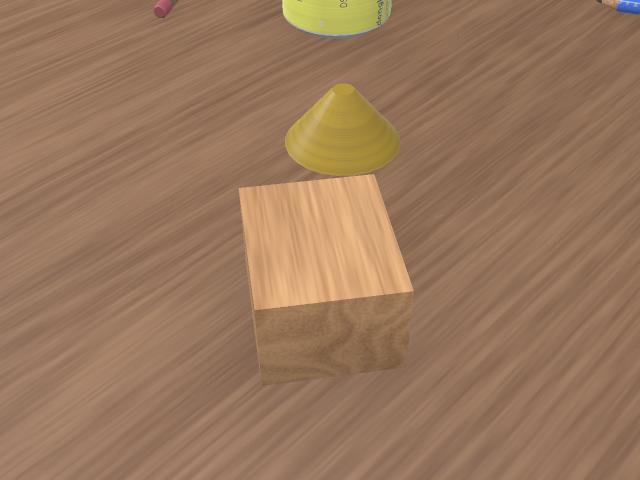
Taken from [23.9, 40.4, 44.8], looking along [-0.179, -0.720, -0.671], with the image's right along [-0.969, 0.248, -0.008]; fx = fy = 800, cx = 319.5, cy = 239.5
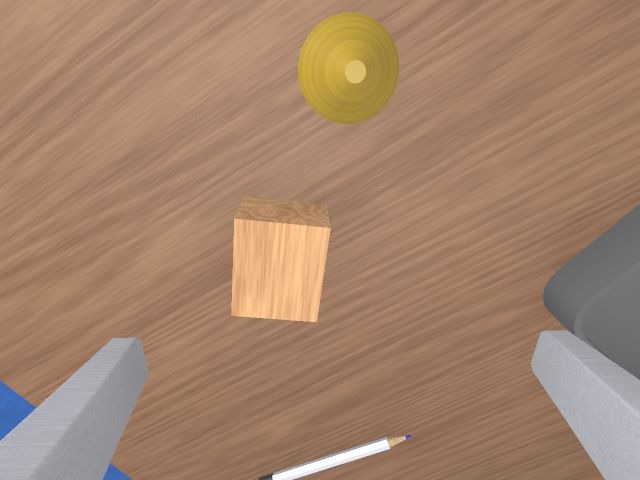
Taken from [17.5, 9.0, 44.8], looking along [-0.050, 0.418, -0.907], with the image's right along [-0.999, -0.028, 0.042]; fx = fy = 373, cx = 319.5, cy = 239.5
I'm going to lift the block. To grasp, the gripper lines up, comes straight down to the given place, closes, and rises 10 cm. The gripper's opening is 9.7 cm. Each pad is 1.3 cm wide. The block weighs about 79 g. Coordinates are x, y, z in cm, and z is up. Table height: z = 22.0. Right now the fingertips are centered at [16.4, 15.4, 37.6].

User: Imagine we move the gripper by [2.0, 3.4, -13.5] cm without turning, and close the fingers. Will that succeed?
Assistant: Yes

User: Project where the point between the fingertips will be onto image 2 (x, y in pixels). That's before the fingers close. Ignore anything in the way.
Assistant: [286, 243]

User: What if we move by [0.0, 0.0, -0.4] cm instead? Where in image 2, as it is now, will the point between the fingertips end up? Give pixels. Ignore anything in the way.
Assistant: [342, 339]

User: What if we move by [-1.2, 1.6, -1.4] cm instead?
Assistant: [375, 359]
